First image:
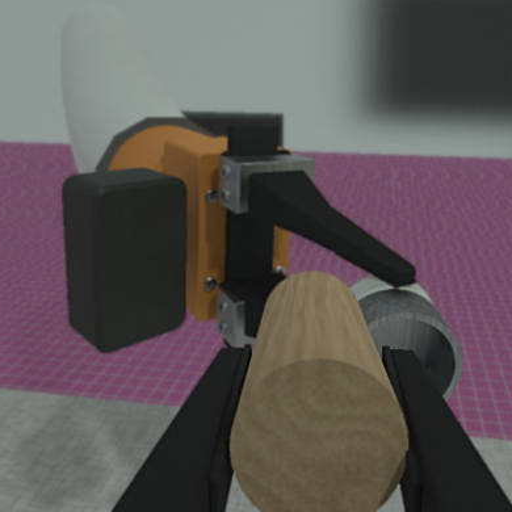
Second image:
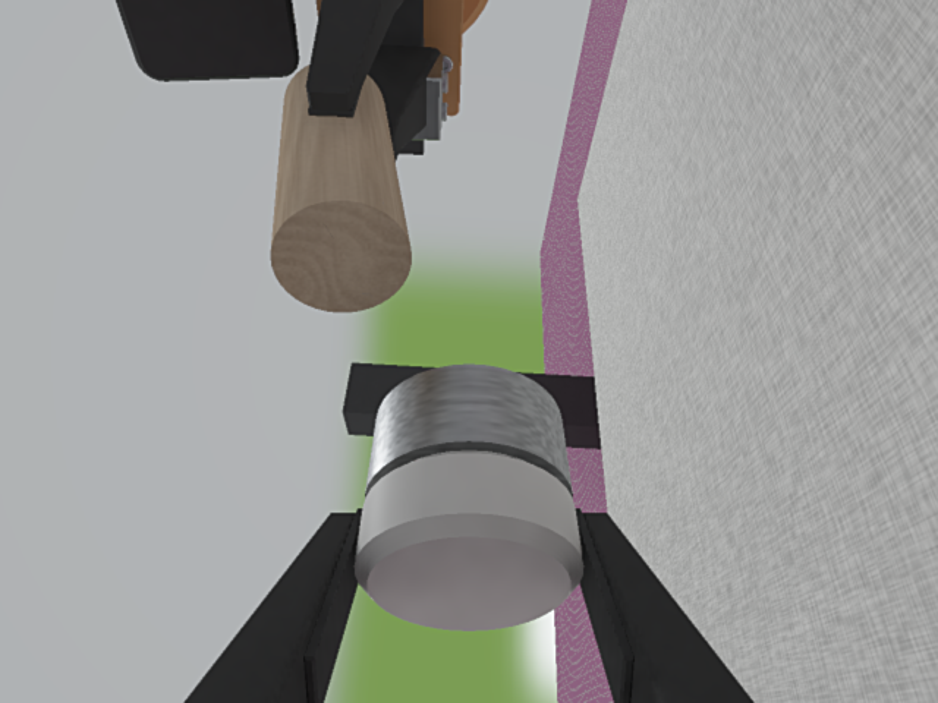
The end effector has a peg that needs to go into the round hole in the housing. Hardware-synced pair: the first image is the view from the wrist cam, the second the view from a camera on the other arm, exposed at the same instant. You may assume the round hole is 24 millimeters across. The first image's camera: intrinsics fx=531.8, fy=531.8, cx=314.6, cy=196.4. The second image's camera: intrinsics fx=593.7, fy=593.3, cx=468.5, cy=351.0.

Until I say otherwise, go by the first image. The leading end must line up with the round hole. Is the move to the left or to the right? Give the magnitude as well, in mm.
right, 15 mm

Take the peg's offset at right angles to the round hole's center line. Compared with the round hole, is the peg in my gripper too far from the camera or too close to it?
It's too close to the camera.

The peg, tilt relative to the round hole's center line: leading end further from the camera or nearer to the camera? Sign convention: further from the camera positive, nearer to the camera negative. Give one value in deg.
11

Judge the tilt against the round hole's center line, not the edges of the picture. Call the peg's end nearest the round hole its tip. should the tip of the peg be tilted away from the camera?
no
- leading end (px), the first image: [312, 319]
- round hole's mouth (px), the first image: [402, 368]
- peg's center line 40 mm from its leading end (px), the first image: [317, 417]
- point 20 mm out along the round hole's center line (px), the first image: [427, 426]
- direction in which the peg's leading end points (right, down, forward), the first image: [-0.02, -0.06, 1.00]
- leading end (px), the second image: [343, 261]
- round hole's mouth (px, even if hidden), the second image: [469, 430]
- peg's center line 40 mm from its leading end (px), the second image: [336, 127]
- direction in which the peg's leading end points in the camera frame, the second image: [0.18, 0.71, -0.68]
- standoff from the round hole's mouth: 11 mm
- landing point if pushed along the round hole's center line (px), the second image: [328, 314]
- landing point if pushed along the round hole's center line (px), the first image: [308, 295]
